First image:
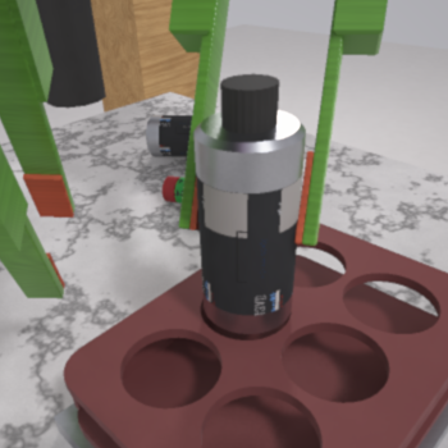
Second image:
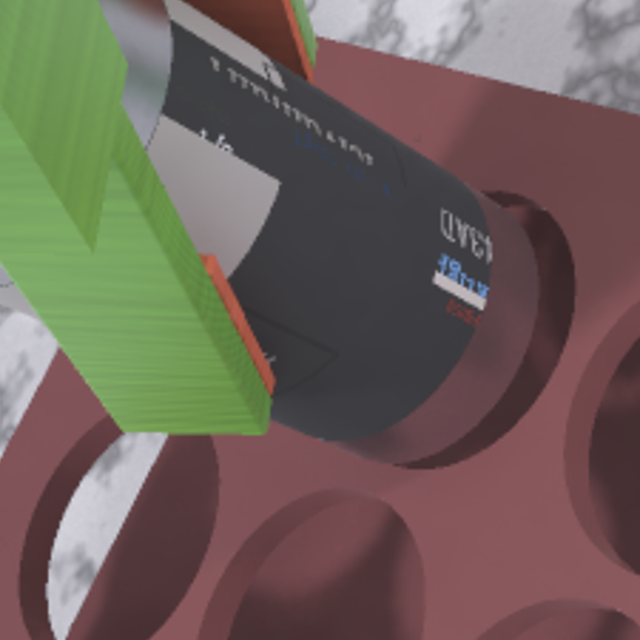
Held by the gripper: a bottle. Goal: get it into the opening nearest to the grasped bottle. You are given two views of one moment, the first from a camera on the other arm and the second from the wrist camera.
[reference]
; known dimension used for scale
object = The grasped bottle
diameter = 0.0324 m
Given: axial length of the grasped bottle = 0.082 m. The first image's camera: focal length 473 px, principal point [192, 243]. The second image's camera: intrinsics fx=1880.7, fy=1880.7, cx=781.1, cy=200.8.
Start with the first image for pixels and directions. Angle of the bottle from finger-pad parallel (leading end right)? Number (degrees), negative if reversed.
0
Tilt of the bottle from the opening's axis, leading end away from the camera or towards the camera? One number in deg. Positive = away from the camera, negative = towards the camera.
0
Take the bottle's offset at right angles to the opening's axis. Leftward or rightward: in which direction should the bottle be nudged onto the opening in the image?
Leftward
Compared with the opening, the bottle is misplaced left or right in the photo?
Right
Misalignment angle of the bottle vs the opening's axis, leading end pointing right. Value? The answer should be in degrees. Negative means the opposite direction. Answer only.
-1
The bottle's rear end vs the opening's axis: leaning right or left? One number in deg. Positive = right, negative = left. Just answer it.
1
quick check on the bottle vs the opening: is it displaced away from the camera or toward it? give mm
toward the camera, 1.6 mm
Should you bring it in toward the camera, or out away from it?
Out away from it
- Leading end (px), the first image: [247, 306]
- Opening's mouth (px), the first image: [245, 307]
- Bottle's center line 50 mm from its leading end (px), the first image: [248, 186]
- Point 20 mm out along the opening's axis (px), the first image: [245, 265]
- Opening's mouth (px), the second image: [454, 326]
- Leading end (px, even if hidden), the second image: [434, 331]
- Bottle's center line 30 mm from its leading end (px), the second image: [246, 232]
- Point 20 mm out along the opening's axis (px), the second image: [335, 261]
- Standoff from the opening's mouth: 0.18 cm
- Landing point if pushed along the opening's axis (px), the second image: [444, 337]
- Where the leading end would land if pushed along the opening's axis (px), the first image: [247, 310]
